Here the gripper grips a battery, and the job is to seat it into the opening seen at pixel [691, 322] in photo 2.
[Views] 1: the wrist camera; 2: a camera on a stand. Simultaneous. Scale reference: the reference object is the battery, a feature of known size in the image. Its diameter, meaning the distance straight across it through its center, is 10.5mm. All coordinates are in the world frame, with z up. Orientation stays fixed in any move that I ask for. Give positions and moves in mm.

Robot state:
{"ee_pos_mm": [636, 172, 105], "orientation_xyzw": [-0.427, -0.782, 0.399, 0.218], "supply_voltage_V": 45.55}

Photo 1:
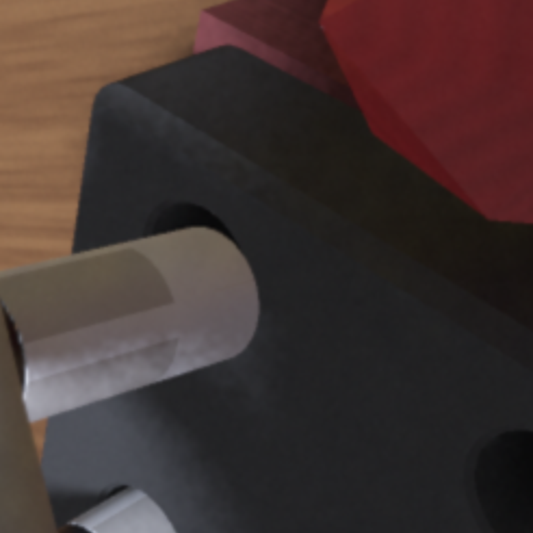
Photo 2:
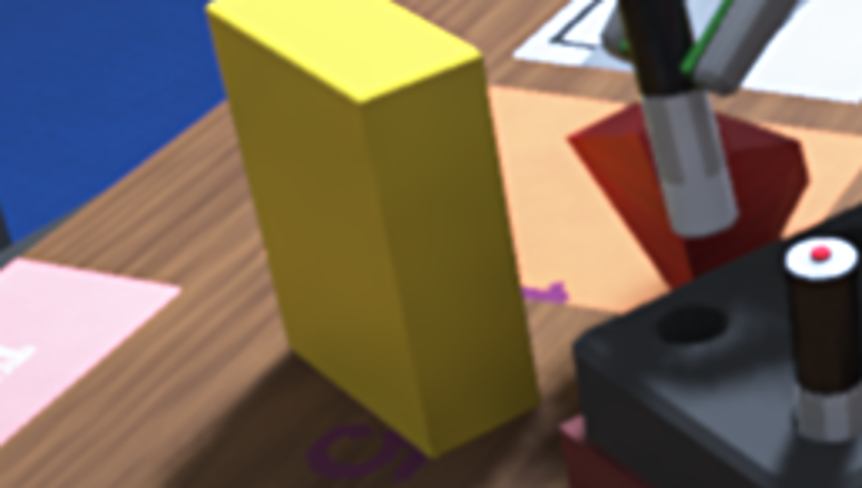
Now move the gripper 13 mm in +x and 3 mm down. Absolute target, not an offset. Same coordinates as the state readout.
[649, 172, 102]
